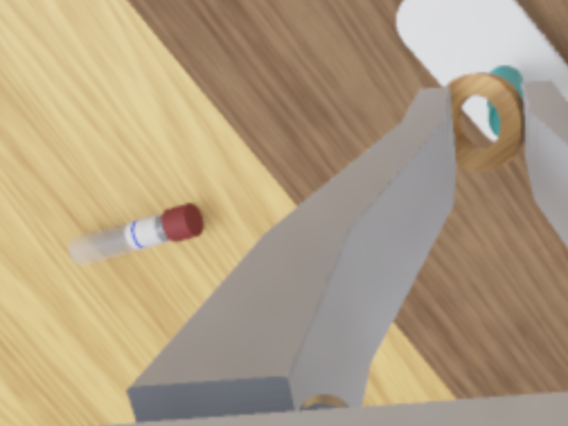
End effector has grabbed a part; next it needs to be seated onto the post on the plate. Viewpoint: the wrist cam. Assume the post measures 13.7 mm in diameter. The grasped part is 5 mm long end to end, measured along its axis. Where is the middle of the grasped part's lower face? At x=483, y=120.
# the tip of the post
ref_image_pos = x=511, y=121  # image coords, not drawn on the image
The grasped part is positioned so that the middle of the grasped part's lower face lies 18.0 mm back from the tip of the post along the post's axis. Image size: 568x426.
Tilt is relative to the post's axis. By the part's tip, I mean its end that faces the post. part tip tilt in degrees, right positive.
25

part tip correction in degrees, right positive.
-25

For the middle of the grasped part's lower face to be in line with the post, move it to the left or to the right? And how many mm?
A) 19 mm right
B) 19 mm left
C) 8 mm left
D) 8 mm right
D

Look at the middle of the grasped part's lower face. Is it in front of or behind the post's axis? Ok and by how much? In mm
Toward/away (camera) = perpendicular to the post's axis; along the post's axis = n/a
in front, 7 mm

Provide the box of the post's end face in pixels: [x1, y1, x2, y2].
[492, 103, 529, 139]

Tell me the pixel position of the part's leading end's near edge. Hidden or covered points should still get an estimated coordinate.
x=482, y=72

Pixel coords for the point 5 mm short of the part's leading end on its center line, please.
x=475, y=123

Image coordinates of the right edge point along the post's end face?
x=529, y=119

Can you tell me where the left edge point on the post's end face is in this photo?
x=492, y=123

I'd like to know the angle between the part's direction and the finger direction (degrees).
28°

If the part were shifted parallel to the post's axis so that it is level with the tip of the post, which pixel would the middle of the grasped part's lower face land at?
x=483, y=102
